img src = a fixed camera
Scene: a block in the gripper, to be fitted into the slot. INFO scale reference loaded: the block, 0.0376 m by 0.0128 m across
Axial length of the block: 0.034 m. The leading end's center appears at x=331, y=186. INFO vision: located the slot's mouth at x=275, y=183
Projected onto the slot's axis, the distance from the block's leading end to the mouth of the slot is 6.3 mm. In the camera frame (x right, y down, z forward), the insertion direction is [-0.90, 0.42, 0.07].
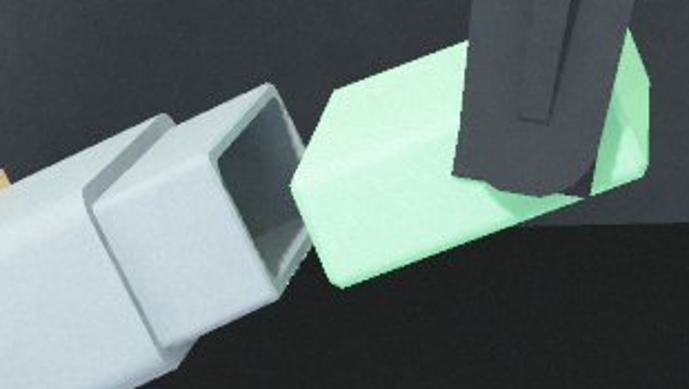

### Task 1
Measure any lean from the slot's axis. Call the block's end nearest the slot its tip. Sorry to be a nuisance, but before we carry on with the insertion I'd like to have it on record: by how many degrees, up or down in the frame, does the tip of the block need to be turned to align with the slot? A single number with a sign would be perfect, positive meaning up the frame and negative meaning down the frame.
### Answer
-4.5°

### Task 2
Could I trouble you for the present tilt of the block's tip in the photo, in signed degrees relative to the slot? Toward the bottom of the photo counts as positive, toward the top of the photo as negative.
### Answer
-4.5°

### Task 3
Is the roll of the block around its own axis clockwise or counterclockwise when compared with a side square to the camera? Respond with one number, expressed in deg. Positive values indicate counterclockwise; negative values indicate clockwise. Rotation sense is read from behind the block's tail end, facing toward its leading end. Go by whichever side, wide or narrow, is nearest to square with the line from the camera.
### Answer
12.7

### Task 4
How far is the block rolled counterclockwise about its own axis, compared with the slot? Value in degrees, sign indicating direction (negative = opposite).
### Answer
4.0

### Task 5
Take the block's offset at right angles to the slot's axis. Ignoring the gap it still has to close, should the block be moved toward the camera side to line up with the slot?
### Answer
No

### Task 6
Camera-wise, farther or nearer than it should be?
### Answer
Nearer

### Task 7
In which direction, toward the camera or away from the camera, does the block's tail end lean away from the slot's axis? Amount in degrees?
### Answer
Away, 0.6°

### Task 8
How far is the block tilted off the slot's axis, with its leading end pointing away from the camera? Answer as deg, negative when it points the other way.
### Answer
-0.6

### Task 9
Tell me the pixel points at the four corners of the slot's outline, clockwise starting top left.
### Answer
x=275, y=93, x=329, y=200, x=275, y=284, x=213, y=162

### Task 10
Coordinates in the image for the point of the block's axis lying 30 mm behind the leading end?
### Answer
x=591, y=89

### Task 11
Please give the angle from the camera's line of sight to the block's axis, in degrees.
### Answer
77.9°

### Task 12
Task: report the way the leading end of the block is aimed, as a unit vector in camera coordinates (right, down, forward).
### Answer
[-0.93, 0.35, 0.06]

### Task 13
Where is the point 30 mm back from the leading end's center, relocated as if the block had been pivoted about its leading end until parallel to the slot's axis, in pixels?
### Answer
x=582, y=69
